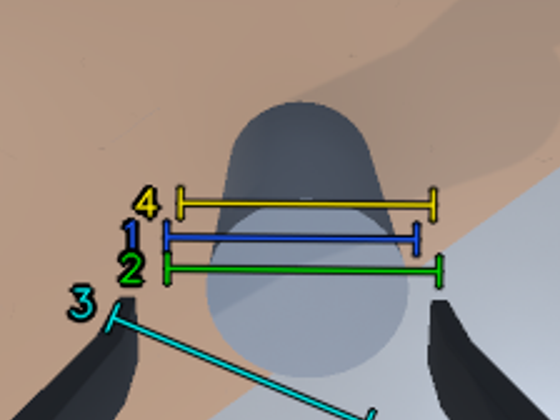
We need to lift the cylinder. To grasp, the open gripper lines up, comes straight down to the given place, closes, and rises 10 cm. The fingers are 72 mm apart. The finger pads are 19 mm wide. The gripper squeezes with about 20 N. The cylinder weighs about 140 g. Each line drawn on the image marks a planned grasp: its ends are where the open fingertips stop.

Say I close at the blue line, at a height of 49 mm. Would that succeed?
Yes
